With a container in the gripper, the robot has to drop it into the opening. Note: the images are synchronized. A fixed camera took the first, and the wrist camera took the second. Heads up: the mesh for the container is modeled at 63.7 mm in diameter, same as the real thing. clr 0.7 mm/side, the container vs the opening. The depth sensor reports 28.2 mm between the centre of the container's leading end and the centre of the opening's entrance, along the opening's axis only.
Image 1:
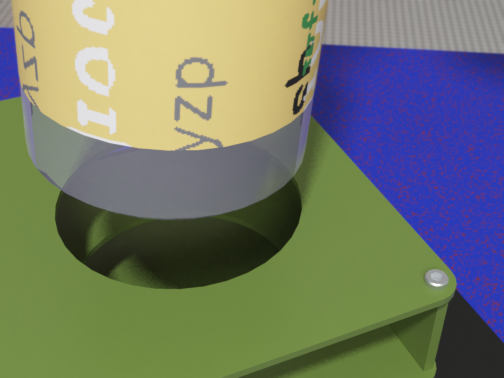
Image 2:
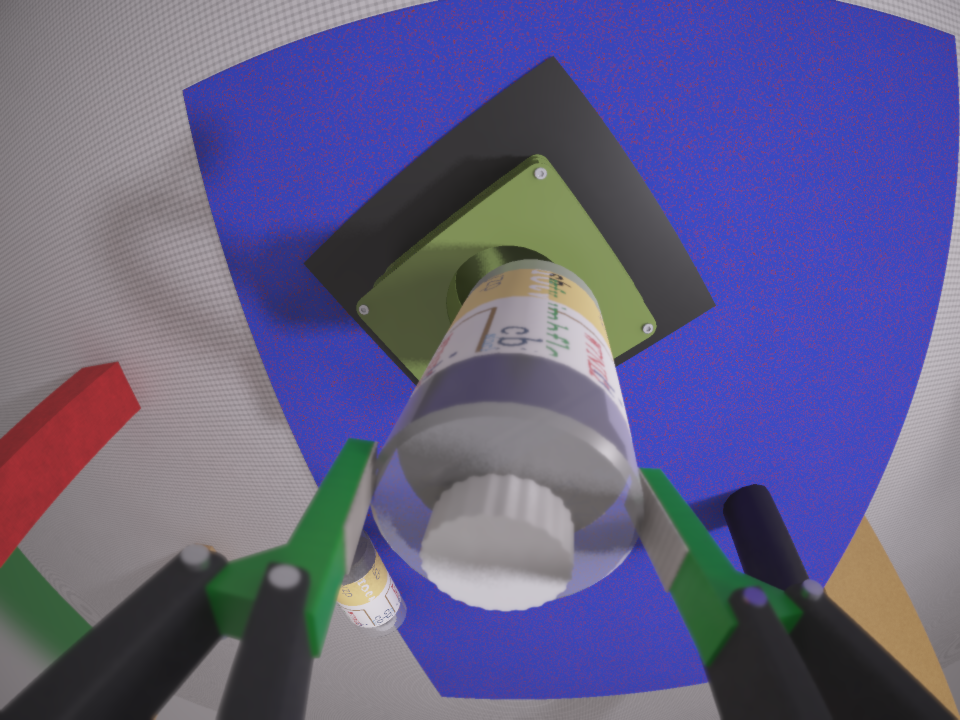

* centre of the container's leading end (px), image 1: (168, 138)
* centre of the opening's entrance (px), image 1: (179, 200)
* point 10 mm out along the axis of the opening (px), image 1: (177, 170)
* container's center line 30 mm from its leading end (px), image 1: (171, 19)
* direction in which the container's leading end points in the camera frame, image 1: [-0.09, 0.80, 0.59]
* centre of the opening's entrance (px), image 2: (509, 307)
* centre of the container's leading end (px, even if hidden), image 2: (531, 327)
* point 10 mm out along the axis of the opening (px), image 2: (508, 315)
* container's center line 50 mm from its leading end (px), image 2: (524, 378)
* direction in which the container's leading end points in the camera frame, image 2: [0.15, -0.43, 0.89]
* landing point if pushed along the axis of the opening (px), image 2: (531, 303)
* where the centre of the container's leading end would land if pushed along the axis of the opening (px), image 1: (174, 229)
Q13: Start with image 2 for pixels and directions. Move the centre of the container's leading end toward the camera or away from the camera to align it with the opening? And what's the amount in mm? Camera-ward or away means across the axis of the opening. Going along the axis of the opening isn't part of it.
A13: away, 2.6 mm
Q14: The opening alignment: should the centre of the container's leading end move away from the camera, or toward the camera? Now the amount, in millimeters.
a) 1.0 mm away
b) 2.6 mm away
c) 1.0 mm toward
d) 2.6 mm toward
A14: b
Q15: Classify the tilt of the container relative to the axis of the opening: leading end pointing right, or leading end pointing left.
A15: right
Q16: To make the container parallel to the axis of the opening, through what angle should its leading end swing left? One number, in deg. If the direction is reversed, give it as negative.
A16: 3
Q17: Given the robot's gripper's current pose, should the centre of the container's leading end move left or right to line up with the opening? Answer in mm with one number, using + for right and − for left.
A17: -11.2
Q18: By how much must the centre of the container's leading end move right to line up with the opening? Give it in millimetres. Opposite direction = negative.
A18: -11.2
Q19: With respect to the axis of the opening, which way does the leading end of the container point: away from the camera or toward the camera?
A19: away
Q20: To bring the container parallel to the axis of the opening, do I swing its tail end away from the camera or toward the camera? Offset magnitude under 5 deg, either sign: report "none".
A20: none
